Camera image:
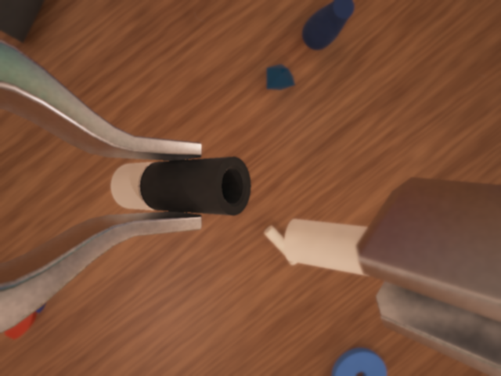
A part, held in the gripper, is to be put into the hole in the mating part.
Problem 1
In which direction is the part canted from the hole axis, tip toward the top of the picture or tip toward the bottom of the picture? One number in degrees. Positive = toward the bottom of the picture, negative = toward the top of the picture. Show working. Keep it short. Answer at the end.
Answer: Tip at [292, 239]
10 mm back along its center line: [351, 248]
If it were straight, that would be at [350, 246]
The difference has a component of 2.8 px toward the bottom of the picture
At about 6.37 px/mm, that's 2.8 / 6.37 = 0.4 mm
Its tail end leans asin(0.4 / 10) = 2° that way, so its tip points toward the top of the picture
Final answer: -2
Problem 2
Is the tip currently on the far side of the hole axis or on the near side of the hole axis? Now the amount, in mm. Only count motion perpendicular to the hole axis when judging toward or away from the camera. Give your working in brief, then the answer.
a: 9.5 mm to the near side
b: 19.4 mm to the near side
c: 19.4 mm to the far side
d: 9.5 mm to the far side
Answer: Tip at [292, 239], hole at [234, 186]
Gap along the axis ≈ 20.4 mm
Pushed straight in, it lands at [206, 230]
Its miss has a component of 26.2 px to the near side
Scale that way ≈ 2.77 px/mm
Offset = 26.2 / 2.77 = 9.5 mm
Final answer: a
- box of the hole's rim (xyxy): [223, 167, 244, 204]
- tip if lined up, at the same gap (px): [315, 186]
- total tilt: 5°
